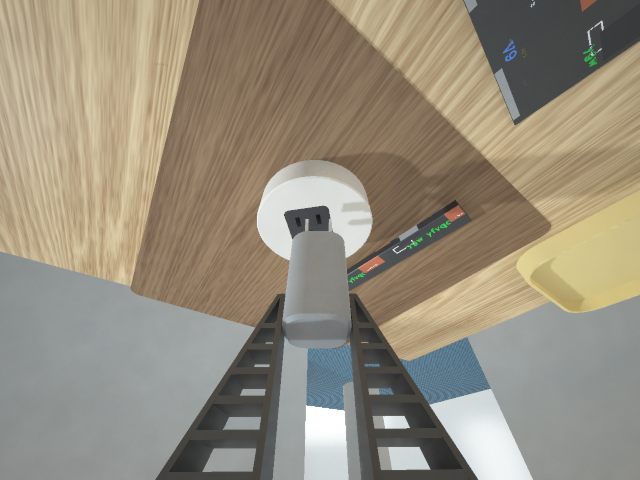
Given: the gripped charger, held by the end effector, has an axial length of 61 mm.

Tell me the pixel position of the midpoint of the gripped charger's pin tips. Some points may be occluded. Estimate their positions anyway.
(318, 229)
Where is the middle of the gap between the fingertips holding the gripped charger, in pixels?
(317, 299)
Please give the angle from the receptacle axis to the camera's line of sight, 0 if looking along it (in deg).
41
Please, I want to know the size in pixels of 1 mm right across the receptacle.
1.6
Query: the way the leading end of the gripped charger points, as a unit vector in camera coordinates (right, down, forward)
[0.01, -0.72, 0.70]
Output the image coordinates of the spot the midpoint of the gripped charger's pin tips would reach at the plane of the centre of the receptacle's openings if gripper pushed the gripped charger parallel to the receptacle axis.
(318, 218)
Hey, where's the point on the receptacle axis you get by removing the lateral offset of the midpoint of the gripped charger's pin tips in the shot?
(309, 238)
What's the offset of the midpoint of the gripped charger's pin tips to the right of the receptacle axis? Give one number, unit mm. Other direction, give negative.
+5.1
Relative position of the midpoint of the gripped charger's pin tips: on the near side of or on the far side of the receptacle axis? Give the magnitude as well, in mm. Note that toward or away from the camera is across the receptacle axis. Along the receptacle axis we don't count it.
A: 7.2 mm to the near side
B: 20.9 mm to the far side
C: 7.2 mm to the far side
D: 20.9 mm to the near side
A
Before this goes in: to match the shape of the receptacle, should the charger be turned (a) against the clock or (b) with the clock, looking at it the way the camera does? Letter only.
a
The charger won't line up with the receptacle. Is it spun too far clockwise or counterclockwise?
It's spun 10° too far clockwise.
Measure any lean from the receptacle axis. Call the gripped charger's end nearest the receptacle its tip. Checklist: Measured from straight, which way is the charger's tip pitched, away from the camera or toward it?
The tip is pitched 2° toward the camera.
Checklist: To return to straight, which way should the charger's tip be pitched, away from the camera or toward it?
The tip should be pitched 2° away from the camera.
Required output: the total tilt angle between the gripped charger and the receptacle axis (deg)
2
